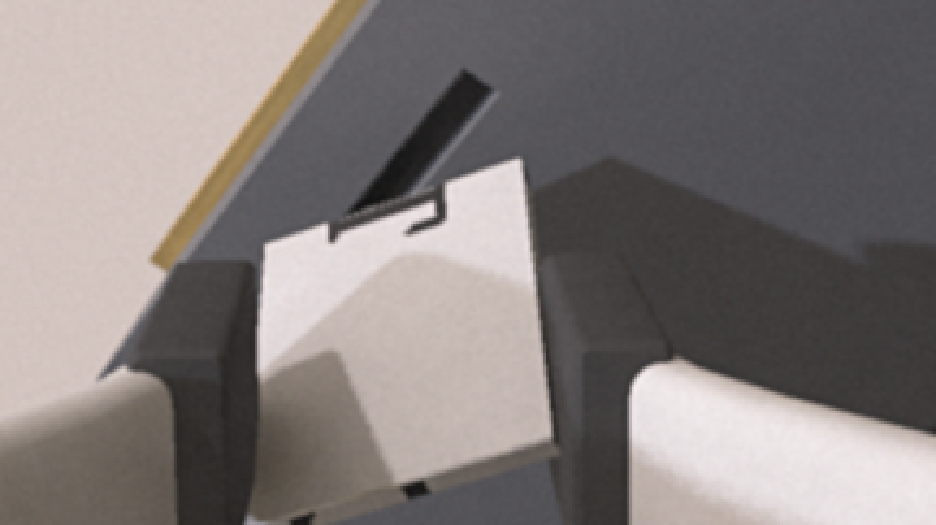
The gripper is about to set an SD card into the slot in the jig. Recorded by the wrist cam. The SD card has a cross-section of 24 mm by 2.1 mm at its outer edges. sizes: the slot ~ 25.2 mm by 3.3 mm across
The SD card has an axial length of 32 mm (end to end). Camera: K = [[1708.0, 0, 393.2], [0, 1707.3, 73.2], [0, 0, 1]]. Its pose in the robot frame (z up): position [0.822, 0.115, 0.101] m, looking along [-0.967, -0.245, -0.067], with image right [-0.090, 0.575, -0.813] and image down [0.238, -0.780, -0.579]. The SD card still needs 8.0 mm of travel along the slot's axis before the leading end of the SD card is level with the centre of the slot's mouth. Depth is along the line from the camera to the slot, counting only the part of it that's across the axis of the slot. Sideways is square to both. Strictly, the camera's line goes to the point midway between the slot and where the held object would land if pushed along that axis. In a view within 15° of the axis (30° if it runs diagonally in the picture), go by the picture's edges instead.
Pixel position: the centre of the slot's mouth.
[404, 174]

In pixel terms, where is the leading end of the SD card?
[395, 209]

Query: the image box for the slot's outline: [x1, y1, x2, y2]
[321, 71, 495, 268]

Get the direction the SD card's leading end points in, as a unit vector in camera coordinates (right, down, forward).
[-0.01, -0.57, 0.82]

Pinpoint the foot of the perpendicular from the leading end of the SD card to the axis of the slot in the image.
[381, 221]

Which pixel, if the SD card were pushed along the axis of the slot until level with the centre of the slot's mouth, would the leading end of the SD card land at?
[418, 162]

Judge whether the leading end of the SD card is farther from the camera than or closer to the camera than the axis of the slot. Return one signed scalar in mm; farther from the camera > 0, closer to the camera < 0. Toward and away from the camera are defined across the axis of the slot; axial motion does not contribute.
-1.8

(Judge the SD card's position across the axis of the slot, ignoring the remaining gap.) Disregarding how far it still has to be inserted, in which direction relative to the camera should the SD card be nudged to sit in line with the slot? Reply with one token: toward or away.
away

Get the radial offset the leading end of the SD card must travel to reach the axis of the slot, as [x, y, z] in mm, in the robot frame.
[-0.6, -1.8, 0.3]

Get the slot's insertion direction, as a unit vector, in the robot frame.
[-0.95, 0.30, 0.00]

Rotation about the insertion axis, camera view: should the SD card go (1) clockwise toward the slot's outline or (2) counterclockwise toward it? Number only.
2

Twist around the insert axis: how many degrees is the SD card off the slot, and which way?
35°, clockwise

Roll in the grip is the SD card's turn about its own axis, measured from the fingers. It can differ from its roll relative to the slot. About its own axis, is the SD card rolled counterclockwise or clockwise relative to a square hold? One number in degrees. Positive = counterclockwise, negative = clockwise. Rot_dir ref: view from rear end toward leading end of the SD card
22

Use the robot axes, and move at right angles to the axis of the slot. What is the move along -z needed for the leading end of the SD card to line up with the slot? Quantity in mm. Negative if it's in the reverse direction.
-0.3
